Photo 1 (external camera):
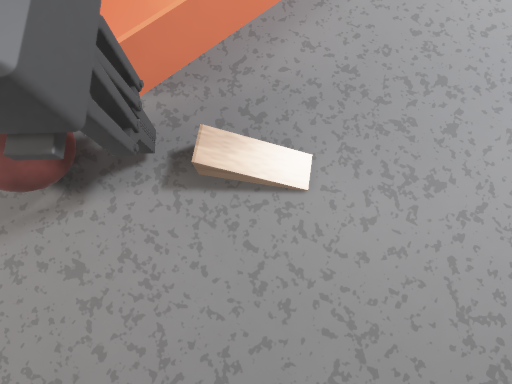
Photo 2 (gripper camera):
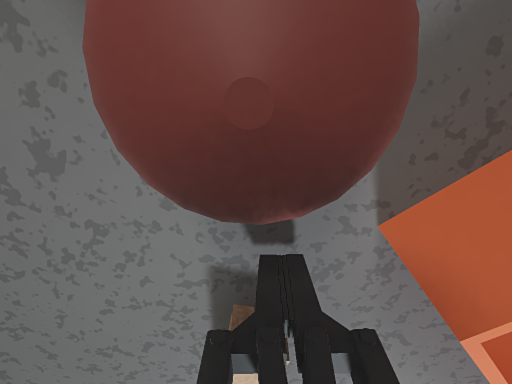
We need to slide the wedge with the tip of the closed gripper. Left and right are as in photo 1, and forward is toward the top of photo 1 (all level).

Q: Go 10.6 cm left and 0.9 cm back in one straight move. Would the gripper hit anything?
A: Yes
